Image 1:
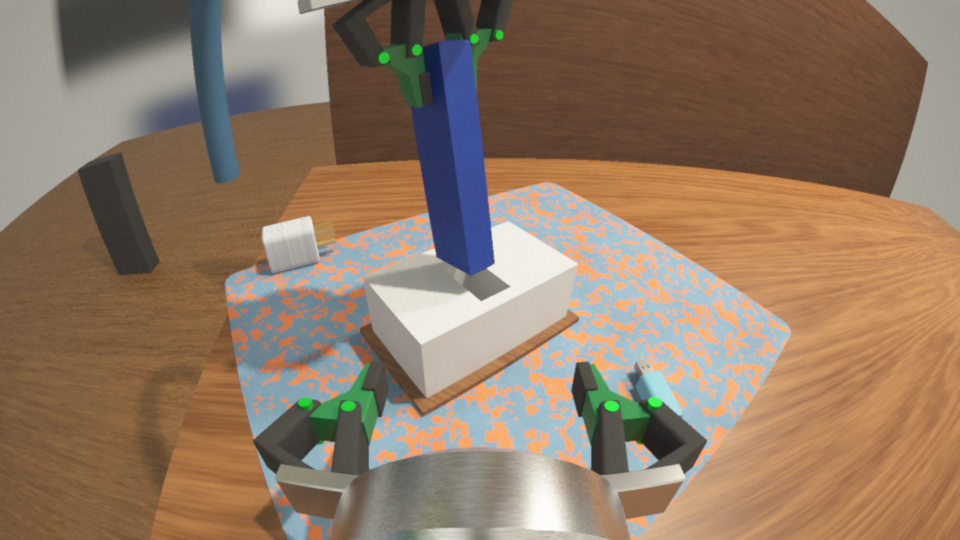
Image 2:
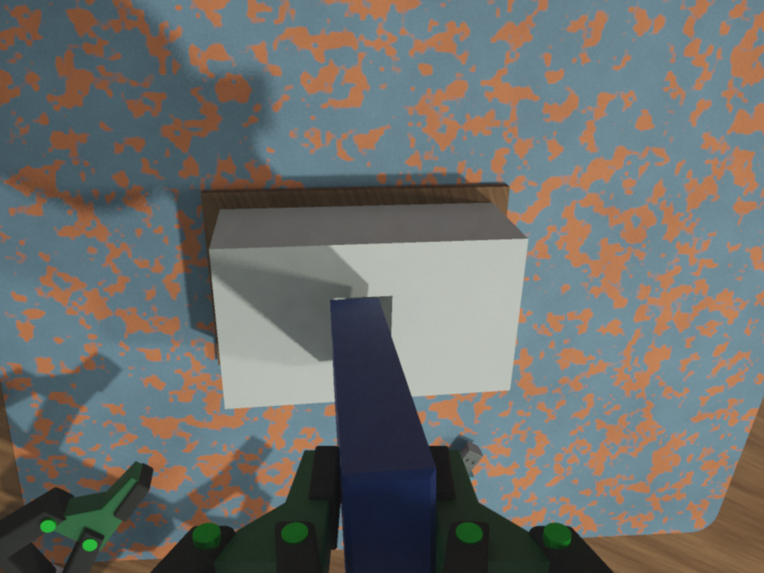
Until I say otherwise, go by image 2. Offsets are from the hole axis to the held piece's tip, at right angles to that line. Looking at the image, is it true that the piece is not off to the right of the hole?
Yes
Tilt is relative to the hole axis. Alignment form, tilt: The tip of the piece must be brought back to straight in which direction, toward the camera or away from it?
The tip must be brought back 10° toward the camera.
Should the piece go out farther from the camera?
Yes
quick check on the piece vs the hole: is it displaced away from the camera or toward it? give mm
toward the camera, 6 mm
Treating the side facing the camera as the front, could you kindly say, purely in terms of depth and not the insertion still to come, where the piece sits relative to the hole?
In front of it
